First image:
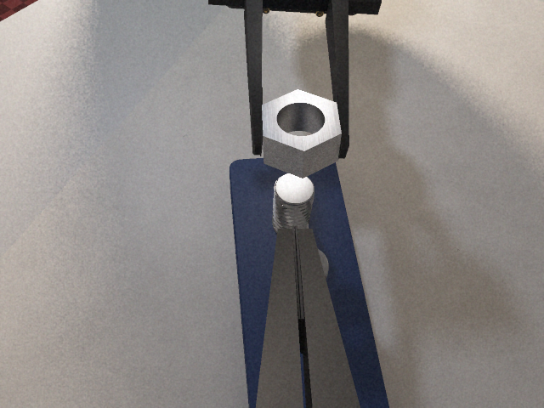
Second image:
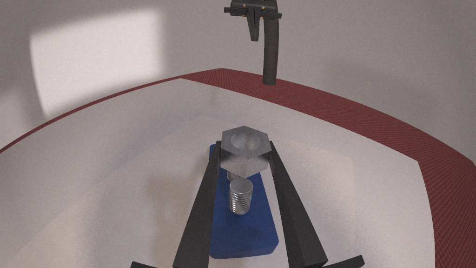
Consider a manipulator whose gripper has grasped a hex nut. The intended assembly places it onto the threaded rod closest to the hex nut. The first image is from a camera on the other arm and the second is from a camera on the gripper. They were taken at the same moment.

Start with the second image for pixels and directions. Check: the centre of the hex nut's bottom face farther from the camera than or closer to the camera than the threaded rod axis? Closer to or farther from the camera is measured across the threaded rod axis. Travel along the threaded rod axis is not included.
closer
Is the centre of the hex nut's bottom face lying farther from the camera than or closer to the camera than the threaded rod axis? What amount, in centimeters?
closer, 0.14 cm
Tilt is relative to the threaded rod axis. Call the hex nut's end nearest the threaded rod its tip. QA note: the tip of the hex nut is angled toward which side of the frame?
Left
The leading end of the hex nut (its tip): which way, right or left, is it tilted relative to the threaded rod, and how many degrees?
Left, 3°
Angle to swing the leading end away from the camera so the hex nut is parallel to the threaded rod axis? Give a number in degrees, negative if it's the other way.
-4
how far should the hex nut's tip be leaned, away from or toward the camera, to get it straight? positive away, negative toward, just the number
-4°
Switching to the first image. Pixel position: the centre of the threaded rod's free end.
(294, 187)
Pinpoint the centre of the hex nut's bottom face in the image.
(299, 147)
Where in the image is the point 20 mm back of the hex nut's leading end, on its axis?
(300, 119)
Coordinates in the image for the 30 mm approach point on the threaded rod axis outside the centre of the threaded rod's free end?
(298, 155)
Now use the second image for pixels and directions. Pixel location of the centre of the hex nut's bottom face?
(243, 159)
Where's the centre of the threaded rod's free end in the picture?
(241, 184)
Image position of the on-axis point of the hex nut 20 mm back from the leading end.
(245, 140)
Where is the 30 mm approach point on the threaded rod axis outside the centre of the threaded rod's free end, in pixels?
(243, 162)
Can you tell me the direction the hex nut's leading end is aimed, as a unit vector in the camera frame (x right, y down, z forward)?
[-0.08, 0.82, 0.57]
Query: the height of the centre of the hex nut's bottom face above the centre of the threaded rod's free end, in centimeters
3.48 cm
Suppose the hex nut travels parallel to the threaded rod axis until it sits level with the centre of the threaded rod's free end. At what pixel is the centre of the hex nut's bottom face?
(241, 185)
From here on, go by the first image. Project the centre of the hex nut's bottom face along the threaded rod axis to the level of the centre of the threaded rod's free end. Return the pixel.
(294, 185)
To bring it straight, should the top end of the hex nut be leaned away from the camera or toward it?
Lean it 3 degrees toward the camera.
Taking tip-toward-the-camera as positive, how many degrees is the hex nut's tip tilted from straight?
3 degrees
